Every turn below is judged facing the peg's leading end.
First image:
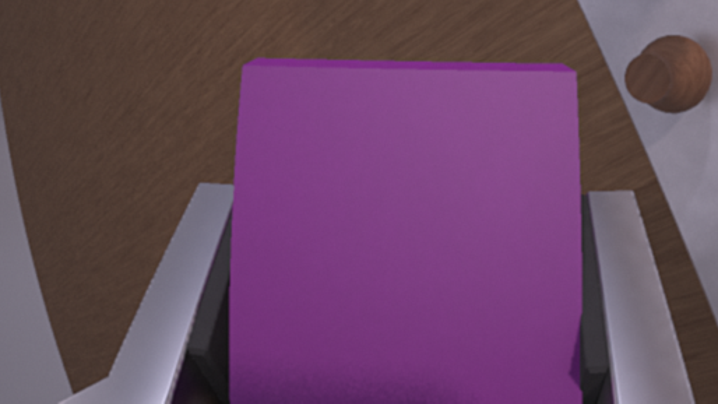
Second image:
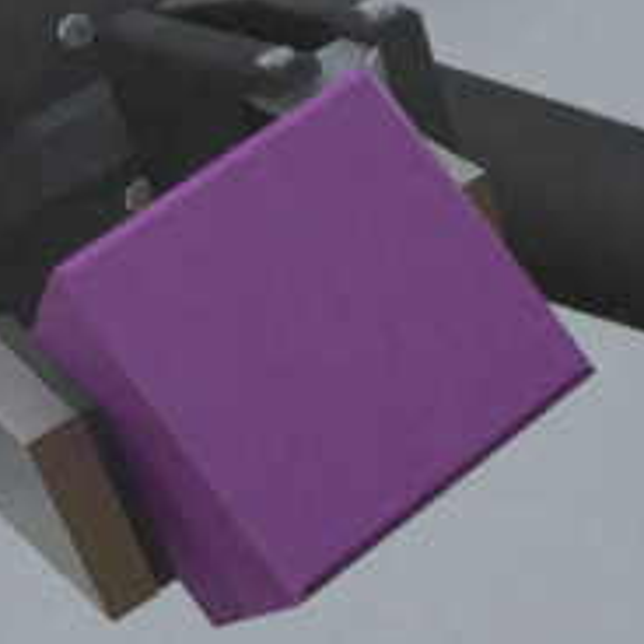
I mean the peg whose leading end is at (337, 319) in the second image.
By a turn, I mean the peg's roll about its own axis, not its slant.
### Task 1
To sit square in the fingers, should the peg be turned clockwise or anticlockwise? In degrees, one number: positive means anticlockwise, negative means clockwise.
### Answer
-4
